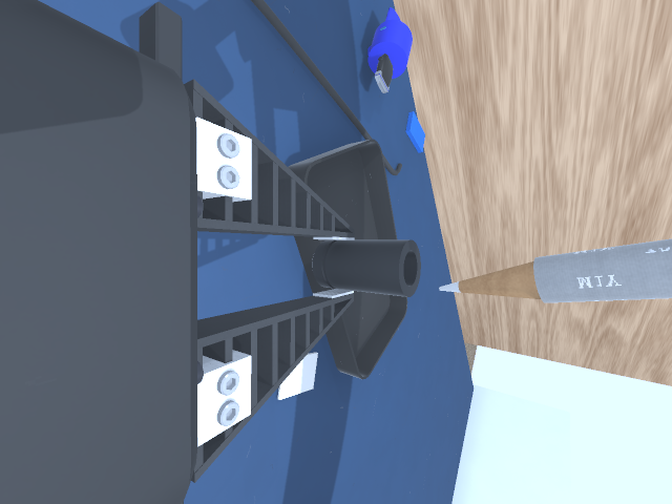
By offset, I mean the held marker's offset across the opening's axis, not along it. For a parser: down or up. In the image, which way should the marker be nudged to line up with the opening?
up
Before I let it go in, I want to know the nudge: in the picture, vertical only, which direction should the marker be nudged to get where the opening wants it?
Up
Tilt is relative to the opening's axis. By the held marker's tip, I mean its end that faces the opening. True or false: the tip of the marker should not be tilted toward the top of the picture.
False
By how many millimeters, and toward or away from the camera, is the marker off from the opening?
3 mm away from the camera.
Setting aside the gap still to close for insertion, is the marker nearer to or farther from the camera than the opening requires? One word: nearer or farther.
farther
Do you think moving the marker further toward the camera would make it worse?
No
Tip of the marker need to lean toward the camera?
Yes
